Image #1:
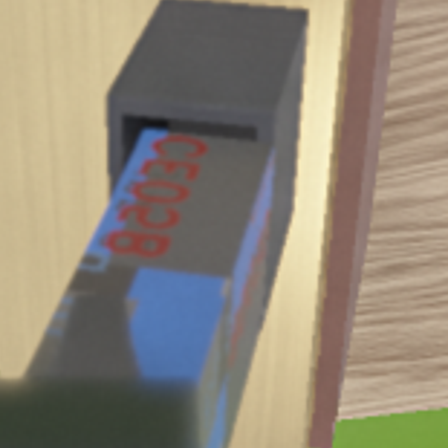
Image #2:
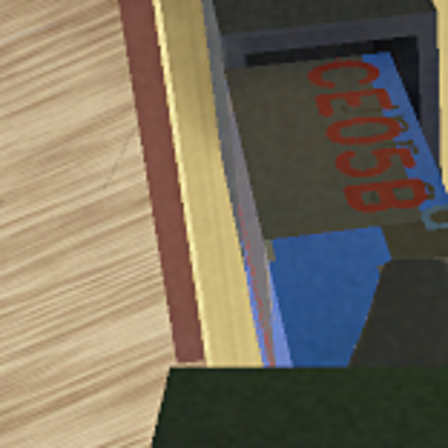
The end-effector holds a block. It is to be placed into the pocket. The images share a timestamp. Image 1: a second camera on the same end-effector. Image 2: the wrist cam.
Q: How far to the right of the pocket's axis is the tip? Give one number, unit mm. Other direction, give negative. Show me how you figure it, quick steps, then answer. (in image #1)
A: Tip at [206, 233], pocket at [187, 220]
Gap along the axis ≈ 2.2 mm
Pushed straight in, it lands at [209, 224]
Its miss has a component of 21.9 px to the right
Scale that way ≈ 7.7 px/mm
Offset = 21.9 / 7.7 = 2.8 mm
Final answer: +2.8

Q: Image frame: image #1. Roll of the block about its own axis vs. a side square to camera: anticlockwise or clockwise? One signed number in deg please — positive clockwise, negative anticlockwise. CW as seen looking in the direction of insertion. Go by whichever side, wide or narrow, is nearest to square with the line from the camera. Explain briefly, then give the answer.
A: Across its tip, its midline runs from [145, 225] to [267, 240]
Square to the camera, that would run from [147, 211] to [264, 254]
So it's rolled about 15° anticlockwise
Final answer: -15

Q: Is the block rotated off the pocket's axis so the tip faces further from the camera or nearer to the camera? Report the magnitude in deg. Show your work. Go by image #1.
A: Tip at [206, 233]
30 mm back along its center line: [155, 372]
If it were straight, that would be at [155, 372]
The difference has a component of 0.0 px further from the camera
At about 7.0 px/mm, that's 0.0 / 7.0 = 0.0 mm
Its back end leans asin(0.0 / 30) = 0° that way
Final answer: 0 deg
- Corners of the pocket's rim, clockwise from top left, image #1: [121, 113], [257, 126], [247, 318], [125, 303]
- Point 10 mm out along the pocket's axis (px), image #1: [171, 261]
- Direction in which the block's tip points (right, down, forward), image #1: [0.22, -0.62, 0.75]
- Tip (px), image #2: [316, 182]
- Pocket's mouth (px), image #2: [341, 170]
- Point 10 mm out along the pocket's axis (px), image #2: [357, 221]
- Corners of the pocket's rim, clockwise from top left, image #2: [244, 54], [418, 35], [425, 272], [270, 293]
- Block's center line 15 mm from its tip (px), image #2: [339, 263]
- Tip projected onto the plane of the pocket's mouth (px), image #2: [313, 171]

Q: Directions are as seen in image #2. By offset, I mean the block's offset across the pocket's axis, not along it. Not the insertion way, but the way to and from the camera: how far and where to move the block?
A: 0.8 mm farther from the camera

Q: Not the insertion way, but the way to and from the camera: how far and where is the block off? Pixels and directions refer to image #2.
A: 0.8 mm too close to the camera
